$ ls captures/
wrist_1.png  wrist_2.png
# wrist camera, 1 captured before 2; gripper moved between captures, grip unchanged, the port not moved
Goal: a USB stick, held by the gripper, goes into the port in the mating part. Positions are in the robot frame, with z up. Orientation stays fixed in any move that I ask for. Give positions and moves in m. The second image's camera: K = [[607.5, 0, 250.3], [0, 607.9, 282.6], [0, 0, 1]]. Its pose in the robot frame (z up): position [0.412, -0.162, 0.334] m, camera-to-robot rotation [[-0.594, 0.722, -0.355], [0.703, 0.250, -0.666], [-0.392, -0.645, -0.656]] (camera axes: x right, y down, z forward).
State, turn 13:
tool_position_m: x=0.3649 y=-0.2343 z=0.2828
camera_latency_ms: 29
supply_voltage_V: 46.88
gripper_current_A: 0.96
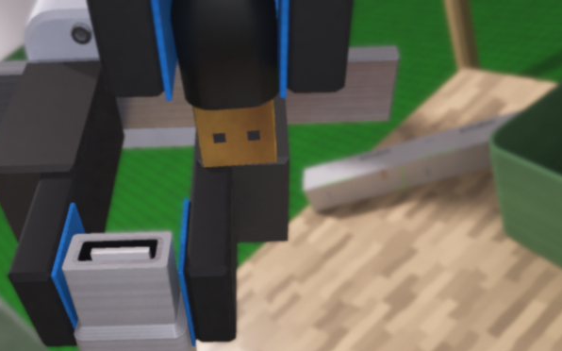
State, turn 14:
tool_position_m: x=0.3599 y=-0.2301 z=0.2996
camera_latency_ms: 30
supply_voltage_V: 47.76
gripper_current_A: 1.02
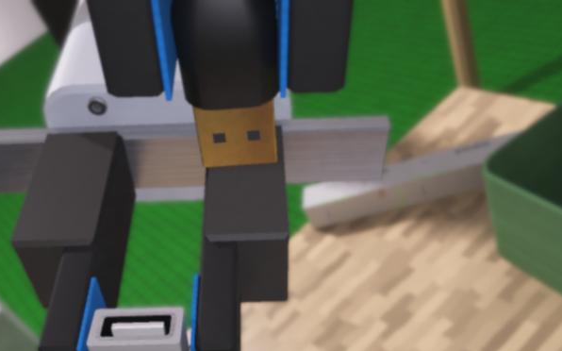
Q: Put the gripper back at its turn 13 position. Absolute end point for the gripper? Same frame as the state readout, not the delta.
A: x=0.3649 y=-0.2343 z=0.2828
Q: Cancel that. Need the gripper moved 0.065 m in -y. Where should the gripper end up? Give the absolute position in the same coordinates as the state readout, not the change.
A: x=0.3599 y=-0.2951 z=0.2996
